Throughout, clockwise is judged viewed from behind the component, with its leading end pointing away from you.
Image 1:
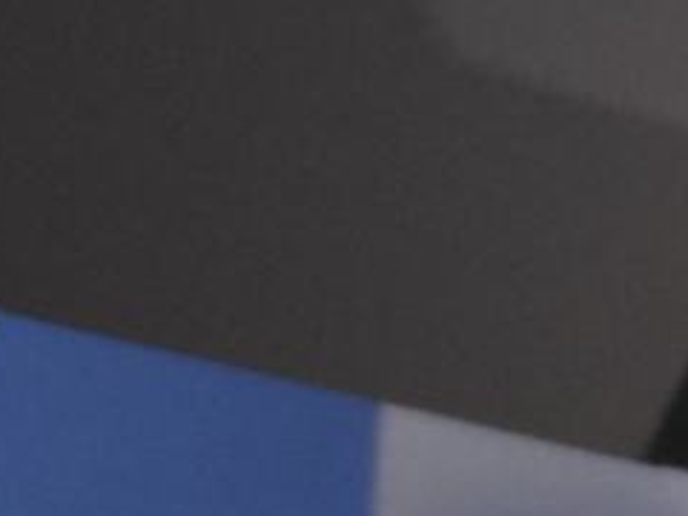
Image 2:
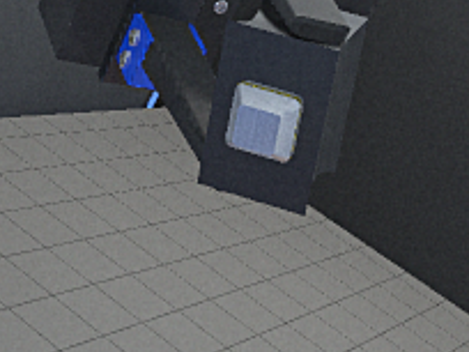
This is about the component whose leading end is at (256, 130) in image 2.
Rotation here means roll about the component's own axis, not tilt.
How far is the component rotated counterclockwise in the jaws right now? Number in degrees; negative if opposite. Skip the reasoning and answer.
-13
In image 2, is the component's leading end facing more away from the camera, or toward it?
toward
